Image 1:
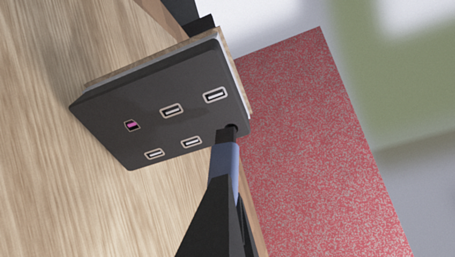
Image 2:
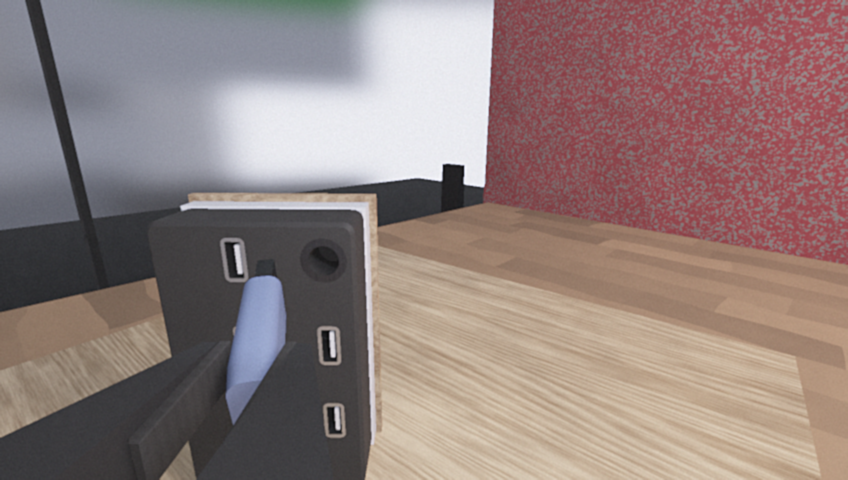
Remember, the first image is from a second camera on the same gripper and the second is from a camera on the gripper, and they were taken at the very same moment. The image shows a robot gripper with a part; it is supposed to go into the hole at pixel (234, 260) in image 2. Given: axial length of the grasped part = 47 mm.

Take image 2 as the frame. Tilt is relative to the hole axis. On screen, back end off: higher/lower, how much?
Lower, 10.6°

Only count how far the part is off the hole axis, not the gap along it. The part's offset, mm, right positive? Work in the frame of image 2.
17 mm

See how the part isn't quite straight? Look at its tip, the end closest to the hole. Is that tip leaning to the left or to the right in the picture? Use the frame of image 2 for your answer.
Left
